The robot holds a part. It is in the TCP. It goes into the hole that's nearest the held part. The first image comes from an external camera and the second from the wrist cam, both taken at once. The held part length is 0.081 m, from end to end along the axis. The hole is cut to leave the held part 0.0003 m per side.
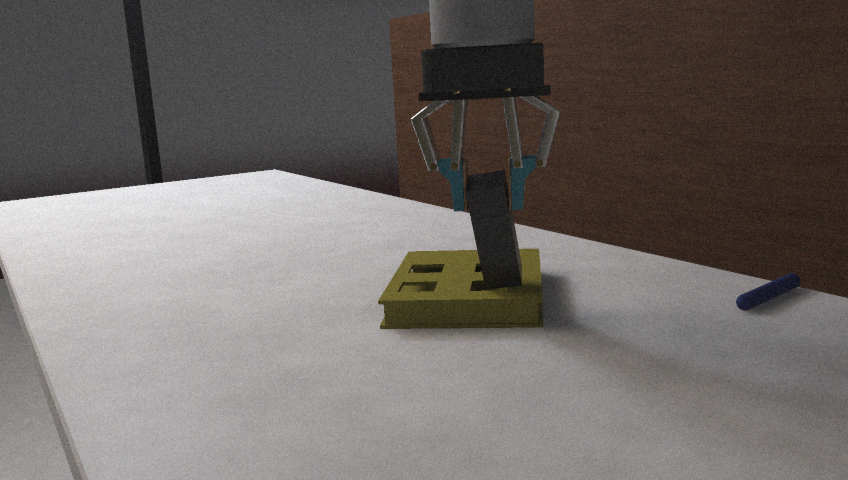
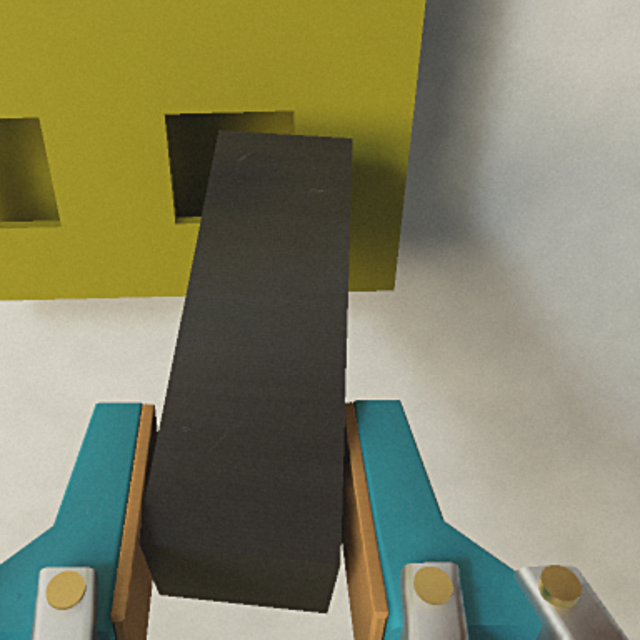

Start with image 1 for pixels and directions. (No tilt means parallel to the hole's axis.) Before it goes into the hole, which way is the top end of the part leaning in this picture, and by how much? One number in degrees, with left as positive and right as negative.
8°
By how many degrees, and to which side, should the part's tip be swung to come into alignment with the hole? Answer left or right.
8 degrees, left
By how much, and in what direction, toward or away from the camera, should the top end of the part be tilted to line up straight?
16° away from the camera
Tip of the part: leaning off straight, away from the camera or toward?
Away
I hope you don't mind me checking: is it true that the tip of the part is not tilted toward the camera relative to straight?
Yes
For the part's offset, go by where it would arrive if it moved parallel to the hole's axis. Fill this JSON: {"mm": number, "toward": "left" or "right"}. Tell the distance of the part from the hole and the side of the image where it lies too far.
{"mm": 11, "toward": "right"}
